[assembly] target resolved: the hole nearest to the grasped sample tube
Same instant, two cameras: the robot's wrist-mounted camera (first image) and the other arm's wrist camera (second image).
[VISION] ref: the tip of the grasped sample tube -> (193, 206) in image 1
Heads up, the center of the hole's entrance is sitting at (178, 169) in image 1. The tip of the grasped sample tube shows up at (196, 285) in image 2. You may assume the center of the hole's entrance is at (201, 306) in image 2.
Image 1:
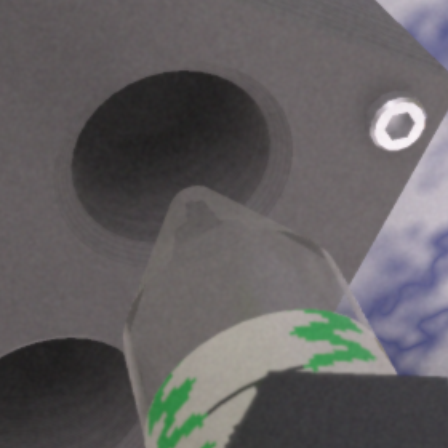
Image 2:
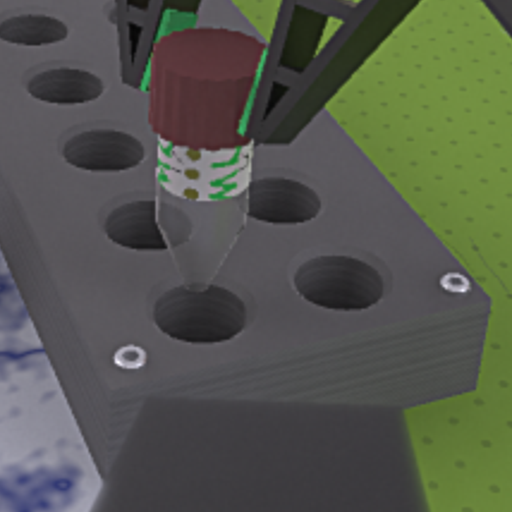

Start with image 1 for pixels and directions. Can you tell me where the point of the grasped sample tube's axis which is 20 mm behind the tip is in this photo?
(255, 364)
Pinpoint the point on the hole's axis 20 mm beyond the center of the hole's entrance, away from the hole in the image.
(240, 307)
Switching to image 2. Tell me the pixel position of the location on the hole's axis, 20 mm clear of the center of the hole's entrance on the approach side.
(207, 219)
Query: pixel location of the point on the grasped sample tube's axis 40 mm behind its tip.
(208, 100)
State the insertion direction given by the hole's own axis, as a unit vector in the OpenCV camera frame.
[-0.10, 0.91, 0.41]
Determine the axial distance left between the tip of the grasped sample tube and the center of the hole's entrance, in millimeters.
4.3 mm
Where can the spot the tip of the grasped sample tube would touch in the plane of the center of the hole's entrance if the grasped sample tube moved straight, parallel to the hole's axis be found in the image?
(195, 303)
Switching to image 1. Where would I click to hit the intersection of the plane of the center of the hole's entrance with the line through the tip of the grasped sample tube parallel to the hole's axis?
(182, 180)
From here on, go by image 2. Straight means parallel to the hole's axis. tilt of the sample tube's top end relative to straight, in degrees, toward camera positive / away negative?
-2°
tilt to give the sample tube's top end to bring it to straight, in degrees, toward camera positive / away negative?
+2°
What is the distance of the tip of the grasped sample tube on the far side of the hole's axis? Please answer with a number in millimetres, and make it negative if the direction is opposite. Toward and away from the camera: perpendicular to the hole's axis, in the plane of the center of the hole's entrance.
0.6
